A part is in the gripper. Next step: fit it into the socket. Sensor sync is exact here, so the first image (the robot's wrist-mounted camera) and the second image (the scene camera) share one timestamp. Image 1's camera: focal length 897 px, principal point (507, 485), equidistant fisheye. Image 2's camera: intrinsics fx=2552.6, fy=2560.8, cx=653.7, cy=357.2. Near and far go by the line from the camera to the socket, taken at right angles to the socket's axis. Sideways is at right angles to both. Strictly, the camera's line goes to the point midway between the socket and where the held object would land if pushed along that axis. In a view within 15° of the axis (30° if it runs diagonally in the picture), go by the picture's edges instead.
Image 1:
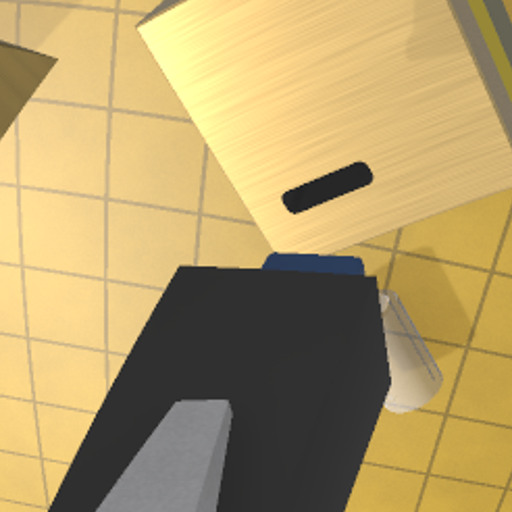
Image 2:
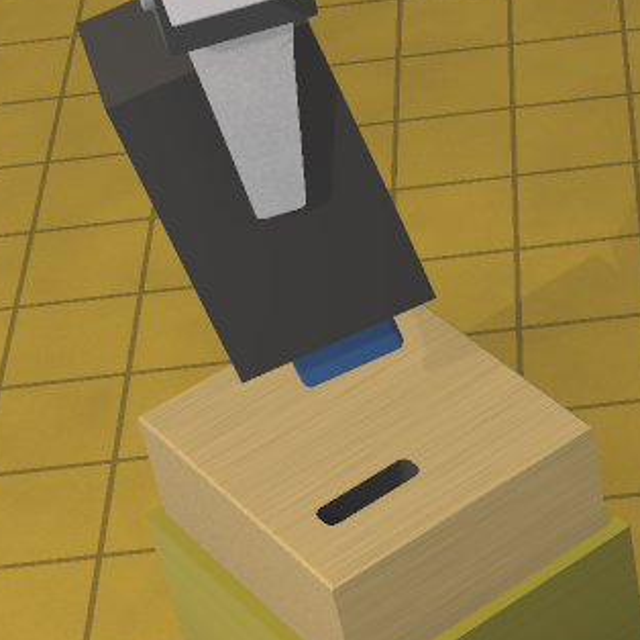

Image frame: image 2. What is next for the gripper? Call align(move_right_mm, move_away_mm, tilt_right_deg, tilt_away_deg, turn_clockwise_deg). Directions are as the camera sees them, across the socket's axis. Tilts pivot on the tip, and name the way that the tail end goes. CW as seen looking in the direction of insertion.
align(-2.5, 0.0, 9, 7, -21)
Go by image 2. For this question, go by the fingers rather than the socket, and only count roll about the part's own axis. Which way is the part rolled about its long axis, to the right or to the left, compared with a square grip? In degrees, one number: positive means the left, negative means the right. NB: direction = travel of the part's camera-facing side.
0
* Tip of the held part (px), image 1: (316, 262)
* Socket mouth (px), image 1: (326, 188)
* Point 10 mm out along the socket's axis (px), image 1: (319, 210)
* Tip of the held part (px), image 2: (353, 360)
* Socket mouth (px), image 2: (368, 491)
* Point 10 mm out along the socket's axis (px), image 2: (358, 449)
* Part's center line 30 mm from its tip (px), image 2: (294, 240)
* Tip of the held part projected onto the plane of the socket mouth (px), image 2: (382, 488)
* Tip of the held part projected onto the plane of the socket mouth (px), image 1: (338, 188)
